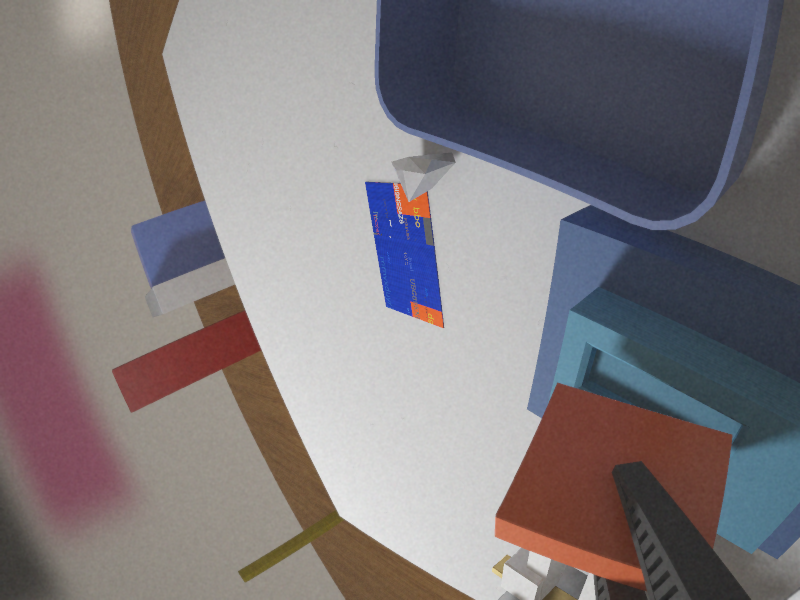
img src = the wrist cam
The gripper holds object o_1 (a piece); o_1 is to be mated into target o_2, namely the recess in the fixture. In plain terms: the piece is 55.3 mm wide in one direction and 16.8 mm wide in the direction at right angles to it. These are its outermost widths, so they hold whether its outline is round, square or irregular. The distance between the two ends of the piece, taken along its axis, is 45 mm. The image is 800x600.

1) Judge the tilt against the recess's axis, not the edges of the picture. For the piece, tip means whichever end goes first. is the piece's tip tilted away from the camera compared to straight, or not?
no
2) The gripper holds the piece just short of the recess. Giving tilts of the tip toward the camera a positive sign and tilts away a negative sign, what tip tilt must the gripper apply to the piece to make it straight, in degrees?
-10°
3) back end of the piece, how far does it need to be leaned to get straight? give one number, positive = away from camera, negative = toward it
-10°
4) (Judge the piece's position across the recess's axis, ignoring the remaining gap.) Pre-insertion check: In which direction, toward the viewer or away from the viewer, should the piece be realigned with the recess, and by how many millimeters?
Away from the viewer, 1 mm
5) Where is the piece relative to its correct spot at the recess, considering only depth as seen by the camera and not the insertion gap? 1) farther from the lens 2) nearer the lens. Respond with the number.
2
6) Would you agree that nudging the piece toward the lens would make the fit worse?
Yes
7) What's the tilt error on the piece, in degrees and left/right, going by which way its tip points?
17° left
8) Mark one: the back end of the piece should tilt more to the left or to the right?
left
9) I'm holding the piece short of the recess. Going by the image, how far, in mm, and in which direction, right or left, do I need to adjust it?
1 mm, right
